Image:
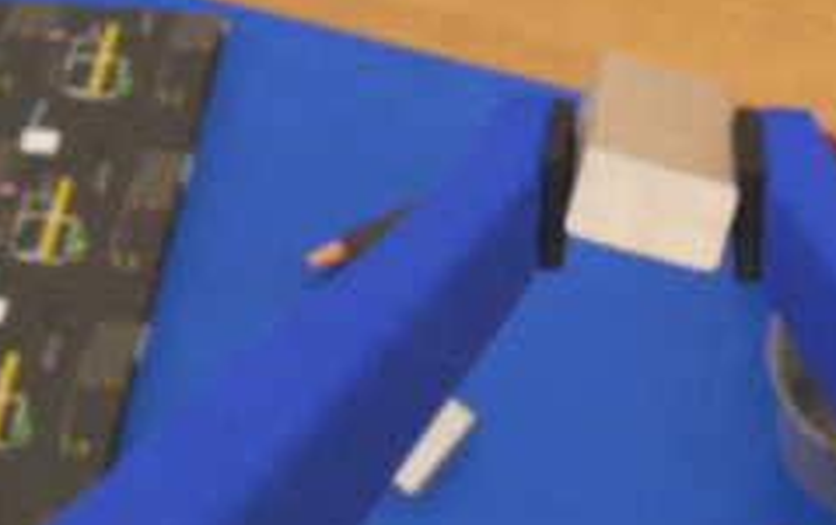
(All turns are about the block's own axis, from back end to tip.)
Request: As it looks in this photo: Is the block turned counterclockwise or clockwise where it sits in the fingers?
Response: clockwise

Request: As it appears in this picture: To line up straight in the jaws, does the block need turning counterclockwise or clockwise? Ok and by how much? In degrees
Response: counterclockwise, 13 degrees

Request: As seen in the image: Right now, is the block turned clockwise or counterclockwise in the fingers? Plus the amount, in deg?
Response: clockwise, 13 degrees
